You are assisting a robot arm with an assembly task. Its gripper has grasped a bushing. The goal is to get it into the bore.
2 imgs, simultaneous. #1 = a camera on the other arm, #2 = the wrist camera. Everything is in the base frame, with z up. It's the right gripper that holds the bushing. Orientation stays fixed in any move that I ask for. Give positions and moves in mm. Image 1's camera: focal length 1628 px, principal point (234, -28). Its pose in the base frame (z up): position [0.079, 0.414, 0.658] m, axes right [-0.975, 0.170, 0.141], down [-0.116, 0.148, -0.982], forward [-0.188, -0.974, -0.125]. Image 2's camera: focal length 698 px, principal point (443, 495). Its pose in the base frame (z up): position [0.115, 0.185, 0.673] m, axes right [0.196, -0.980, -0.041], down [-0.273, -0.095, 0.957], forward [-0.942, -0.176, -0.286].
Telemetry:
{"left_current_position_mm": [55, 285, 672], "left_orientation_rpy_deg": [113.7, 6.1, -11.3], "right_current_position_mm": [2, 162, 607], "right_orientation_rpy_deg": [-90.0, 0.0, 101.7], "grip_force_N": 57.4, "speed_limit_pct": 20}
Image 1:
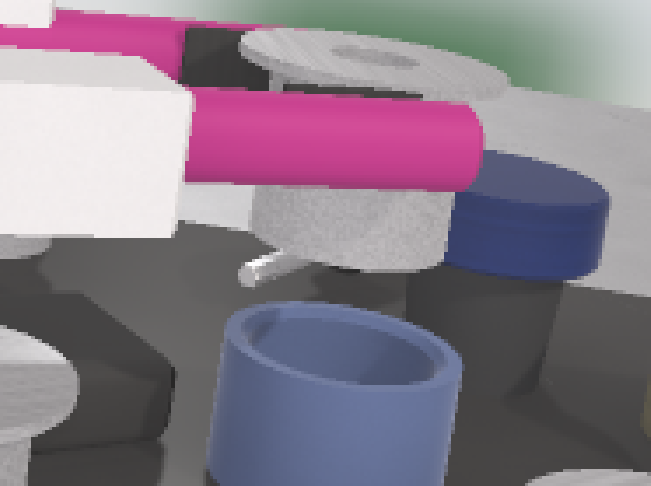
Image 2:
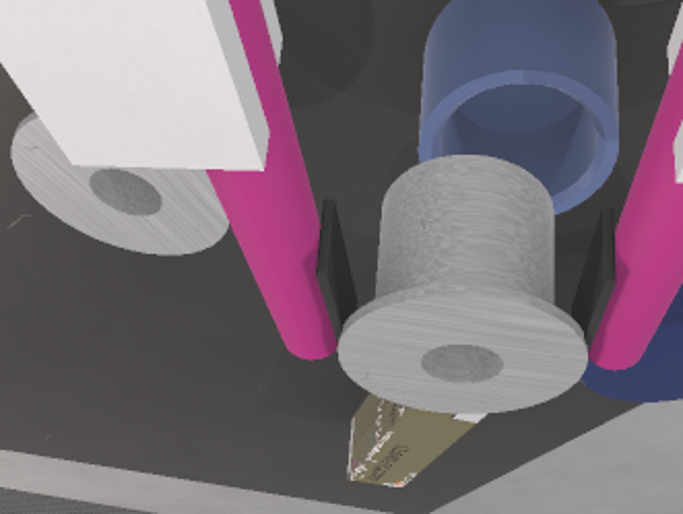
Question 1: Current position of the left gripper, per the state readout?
[55, 285, 672]
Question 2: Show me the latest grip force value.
57.4 N
